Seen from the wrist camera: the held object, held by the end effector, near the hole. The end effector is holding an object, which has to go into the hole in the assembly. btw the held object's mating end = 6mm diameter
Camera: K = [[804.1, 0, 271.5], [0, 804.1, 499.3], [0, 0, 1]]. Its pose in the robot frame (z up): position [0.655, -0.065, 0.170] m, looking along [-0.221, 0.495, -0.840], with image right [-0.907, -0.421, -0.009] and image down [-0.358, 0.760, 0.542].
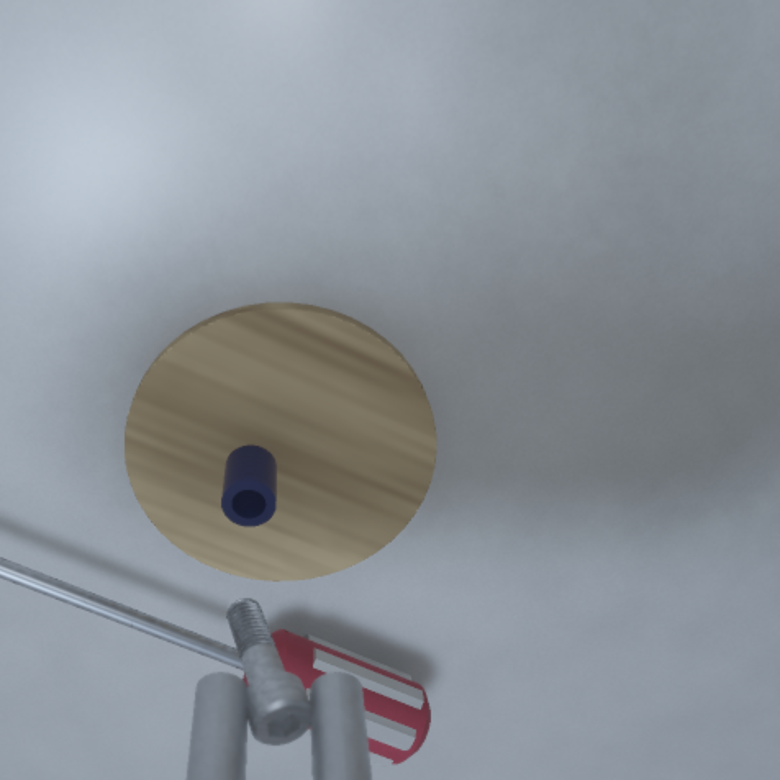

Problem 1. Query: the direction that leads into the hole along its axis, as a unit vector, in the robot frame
[0.00, 0.00, -1.00]
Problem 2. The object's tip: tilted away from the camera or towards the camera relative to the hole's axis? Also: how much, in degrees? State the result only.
0 degrees
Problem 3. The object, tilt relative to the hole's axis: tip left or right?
left
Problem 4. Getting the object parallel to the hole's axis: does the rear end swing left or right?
left
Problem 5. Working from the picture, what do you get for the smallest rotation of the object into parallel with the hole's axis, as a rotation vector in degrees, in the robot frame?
[-5, 15, 0]
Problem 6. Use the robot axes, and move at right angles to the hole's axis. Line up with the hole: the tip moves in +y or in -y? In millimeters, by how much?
-y, 1 mm
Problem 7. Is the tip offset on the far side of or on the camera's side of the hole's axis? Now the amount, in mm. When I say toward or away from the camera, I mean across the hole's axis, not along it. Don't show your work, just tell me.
far side, 1 mm
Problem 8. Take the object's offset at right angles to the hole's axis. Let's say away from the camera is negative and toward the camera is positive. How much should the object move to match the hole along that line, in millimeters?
+1 mm
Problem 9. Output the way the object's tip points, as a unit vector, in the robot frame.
[0.25, 0.09, -0.96]
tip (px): [243, 610]
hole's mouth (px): [248, 504]
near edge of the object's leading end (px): [244, 597]
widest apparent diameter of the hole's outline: 34 px
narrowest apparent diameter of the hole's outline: 29 px
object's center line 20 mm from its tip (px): [274, 700]
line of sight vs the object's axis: 44 degrees
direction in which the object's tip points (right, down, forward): [-0.26, -0.54, 0.80]
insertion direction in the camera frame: [0.01, -0.54, 0.84]
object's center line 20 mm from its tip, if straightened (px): [237, 701]
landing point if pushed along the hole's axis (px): [249, 508]
